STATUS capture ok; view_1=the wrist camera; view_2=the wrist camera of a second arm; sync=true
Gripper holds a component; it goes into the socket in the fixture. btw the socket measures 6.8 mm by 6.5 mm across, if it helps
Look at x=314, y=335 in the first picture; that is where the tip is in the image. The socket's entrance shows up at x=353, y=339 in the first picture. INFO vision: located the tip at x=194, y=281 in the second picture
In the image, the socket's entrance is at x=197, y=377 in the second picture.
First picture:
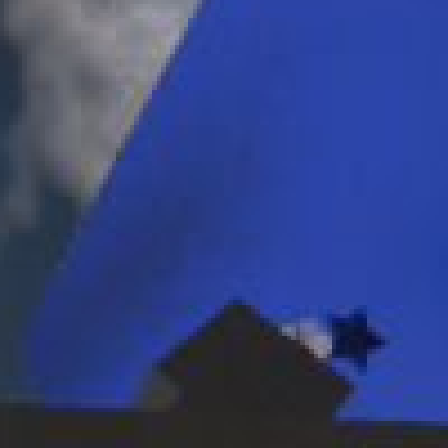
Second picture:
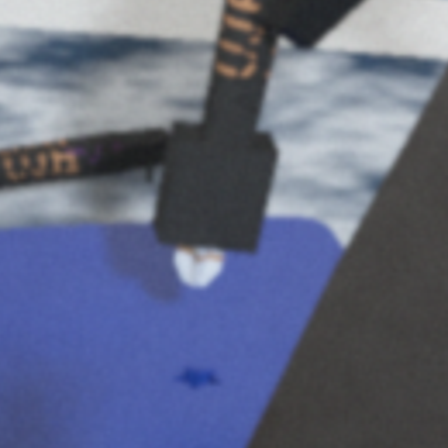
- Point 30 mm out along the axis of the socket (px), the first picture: x=159, y=423
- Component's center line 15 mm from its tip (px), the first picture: x=229, y=411
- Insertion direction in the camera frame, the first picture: [0.65, -0.23, 0.72]
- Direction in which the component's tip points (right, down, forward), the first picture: [0.57, -0.42, 0.71]
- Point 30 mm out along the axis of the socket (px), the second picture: x=198, y=149
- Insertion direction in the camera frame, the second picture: [-0.05, 0.89, 0.45]
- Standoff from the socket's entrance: 11.2 mm
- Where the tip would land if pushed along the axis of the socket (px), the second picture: x=193, y=363
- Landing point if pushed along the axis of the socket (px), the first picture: x=379, y=307
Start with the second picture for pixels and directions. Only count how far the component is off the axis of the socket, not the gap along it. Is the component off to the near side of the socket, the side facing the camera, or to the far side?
far
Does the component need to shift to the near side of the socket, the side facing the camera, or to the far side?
near
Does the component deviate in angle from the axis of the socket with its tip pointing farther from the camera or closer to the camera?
Farther
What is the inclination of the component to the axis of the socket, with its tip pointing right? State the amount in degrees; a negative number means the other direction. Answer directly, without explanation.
-11
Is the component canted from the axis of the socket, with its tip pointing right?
No
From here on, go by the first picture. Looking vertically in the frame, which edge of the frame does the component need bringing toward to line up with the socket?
The bottom edge
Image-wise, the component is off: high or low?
High
